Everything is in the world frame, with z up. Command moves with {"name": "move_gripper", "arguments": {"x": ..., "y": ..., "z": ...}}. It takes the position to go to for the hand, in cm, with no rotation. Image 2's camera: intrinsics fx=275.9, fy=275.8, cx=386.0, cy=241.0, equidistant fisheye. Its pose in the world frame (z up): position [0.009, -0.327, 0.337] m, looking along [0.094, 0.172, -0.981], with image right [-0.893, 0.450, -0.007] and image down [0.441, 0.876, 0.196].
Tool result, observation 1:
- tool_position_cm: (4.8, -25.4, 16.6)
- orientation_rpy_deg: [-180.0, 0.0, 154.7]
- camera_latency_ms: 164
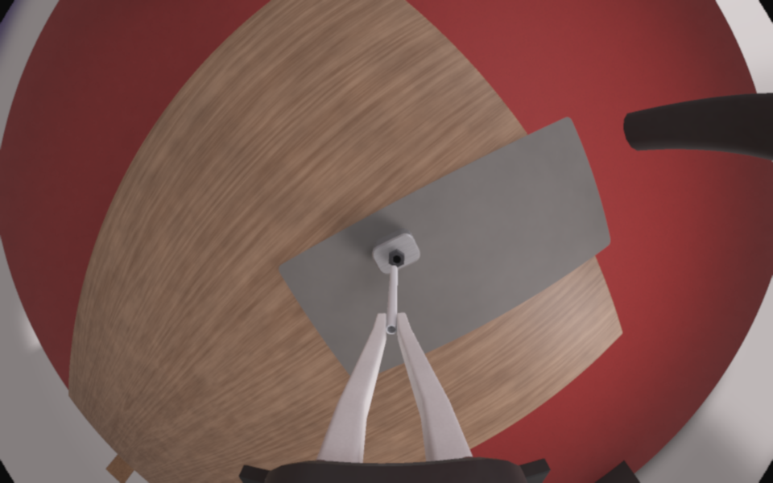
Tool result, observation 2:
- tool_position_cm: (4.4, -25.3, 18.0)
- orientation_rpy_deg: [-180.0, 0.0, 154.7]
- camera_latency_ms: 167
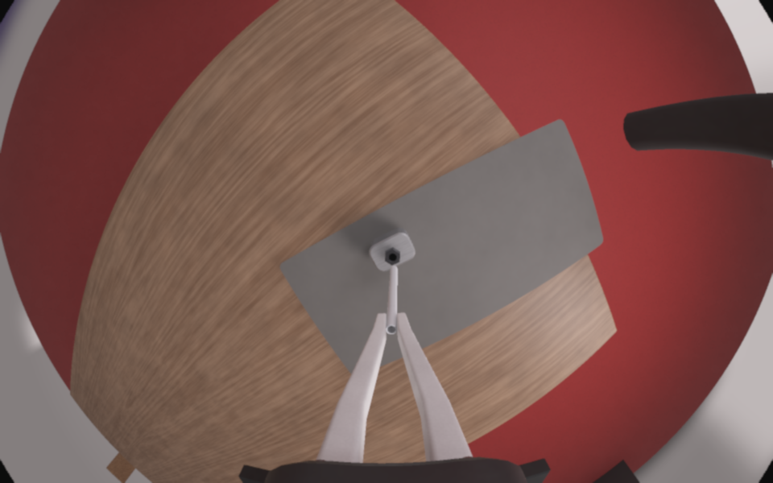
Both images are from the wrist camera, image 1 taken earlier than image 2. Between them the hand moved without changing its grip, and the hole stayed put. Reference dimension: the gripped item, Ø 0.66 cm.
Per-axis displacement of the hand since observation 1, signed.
(-0.4, 0.1, 1.4)

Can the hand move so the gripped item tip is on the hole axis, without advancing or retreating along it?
{"name": "move_gripper", "arguments": {"x": 4.3, "y": -25.6, "z": 18.0}}

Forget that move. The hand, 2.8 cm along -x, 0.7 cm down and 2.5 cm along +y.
{"name": "move_gripper", "arguments": {"x": 1.6, "y": -22.8, "z": 17.3}}
